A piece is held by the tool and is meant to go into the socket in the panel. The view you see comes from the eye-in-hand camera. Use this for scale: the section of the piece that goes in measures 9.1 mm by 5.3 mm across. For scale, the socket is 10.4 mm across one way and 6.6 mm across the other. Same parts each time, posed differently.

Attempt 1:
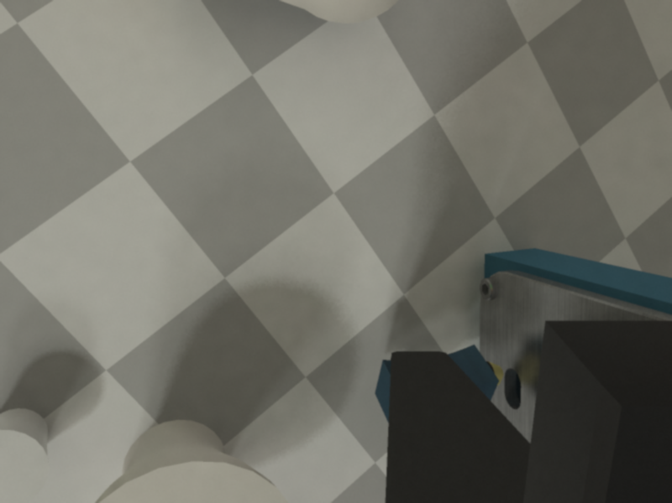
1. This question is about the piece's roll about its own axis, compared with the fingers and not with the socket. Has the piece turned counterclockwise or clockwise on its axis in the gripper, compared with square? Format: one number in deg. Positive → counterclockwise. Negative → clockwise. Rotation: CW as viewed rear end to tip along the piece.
-20
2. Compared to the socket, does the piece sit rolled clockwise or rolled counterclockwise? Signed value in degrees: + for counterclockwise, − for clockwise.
-28
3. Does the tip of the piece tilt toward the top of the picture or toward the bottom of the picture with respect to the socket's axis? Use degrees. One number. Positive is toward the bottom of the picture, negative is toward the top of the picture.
0

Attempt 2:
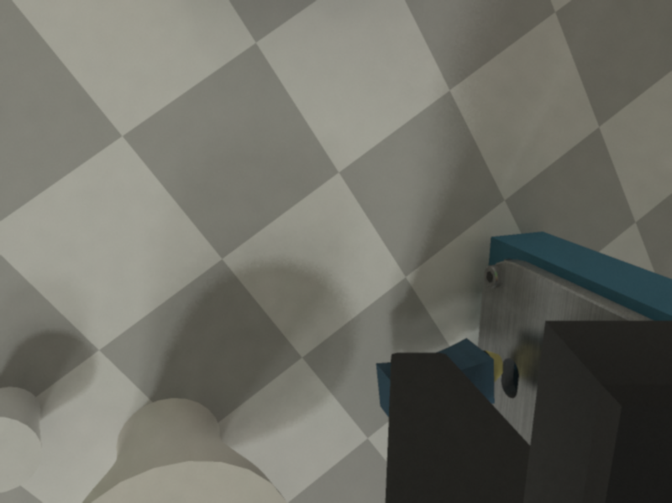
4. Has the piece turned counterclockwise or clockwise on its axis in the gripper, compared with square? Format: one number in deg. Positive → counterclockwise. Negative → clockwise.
0
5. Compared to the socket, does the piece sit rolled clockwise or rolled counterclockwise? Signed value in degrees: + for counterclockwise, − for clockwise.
0
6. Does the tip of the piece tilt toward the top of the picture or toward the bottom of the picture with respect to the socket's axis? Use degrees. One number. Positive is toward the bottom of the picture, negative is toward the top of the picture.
-5

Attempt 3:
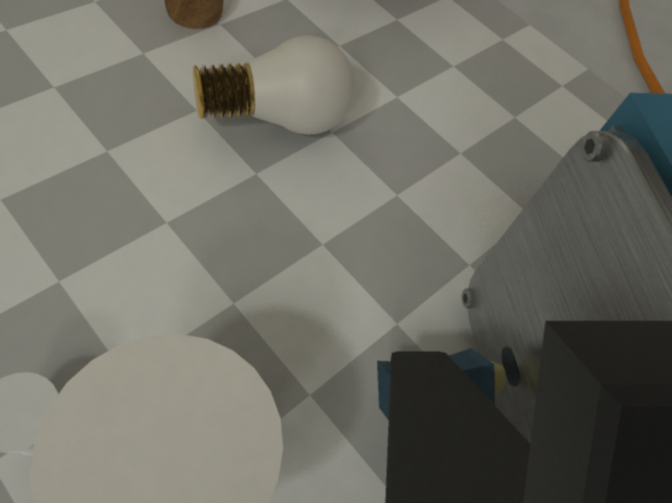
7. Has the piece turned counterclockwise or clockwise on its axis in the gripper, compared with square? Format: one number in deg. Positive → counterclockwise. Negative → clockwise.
9
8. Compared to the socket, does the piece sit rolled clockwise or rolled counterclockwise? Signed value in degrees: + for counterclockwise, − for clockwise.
-39
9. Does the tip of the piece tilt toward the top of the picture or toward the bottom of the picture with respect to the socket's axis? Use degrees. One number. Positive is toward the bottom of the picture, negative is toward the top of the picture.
-2

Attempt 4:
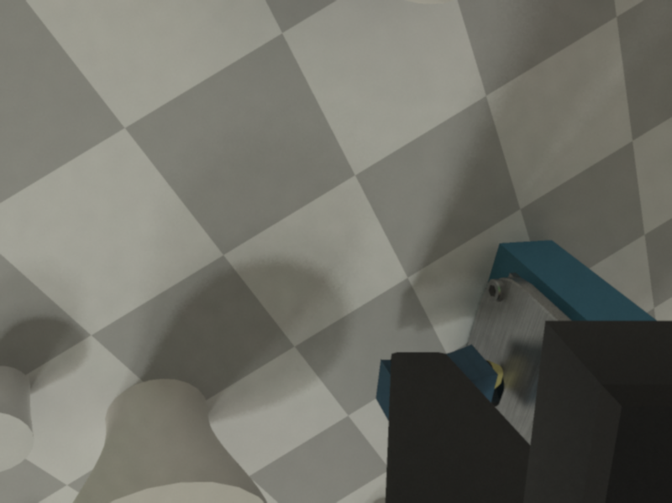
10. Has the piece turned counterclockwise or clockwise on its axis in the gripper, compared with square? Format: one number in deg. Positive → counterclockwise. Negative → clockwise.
-11
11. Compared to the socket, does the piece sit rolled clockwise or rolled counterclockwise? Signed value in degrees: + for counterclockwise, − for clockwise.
2
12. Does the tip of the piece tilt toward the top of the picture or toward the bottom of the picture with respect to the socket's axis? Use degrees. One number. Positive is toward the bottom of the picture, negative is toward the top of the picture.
-2

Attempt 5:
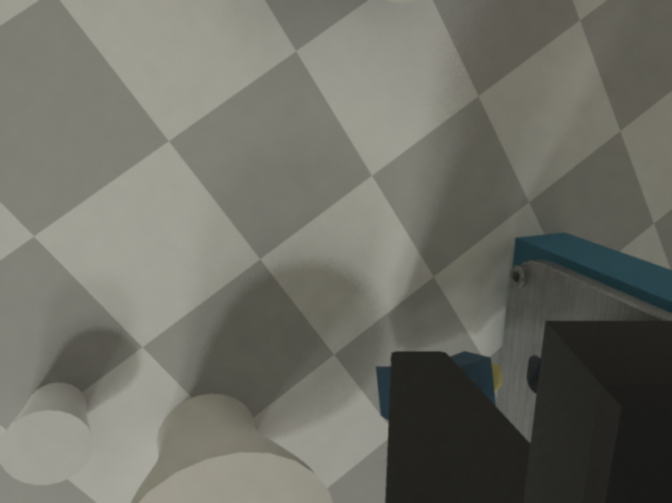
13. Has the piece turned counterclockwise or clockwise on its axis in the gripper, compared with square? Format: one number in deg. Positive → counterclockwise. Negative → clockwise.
18
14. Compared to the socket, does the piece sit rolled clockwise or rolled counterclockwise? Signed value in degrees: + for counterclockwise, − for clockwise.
18
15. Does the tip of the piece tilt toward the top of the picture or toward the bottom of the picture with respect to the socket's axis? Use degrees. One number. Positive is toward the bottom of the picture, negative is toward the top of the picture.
0

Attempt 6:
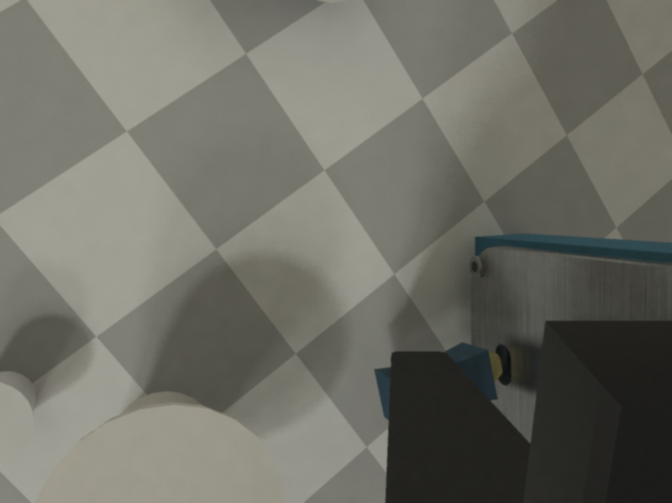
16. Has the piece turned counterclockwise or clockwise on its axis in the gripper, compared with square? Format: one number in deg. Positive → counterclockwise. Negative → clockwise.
16
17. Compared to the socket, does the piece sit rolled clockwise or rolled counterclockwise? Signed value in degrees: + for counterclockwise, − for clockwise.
4
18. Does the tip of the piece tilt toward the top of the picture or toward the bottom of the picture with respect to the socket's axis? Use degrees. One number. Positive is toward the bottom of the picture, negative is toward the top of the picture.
-8

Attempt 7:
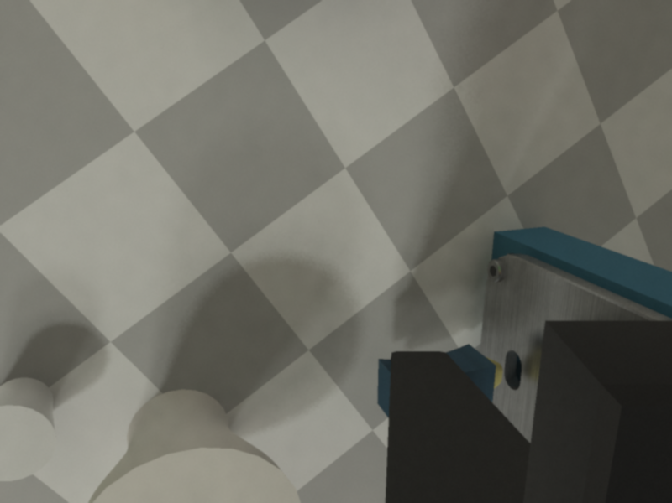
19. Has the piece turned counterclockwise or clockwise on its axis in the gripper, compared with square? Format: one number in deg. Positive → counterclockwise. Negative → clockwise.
0
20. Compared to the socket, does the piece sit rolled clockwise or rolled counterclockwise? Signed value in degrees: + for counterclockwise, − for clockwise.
0
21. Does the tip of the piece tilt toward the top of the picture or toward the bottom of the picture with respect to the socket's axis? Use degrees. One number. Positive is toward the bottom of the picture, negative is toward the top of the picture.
0

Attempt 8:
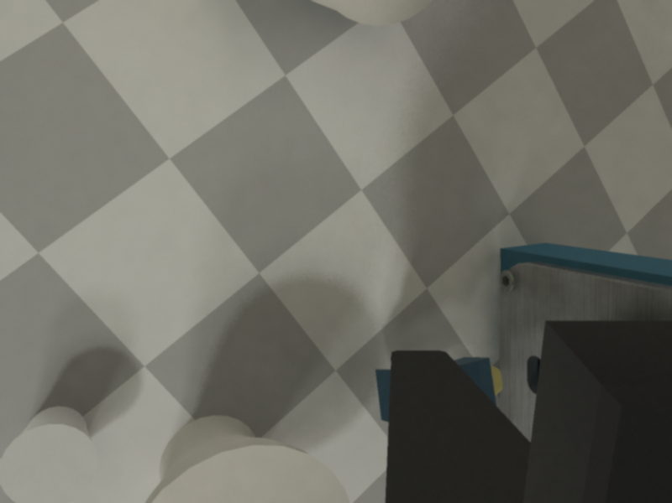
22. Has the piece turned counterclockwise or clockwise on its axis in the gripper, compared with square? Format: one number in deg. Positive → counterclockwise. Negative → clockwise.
26
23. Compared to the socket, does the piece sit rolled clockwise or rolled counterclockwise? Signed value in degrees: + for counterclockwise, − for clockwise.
17
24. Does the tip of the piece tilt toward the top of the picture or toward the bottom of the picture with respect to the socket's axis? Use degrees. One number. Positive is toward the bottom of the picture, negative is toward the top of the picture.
3
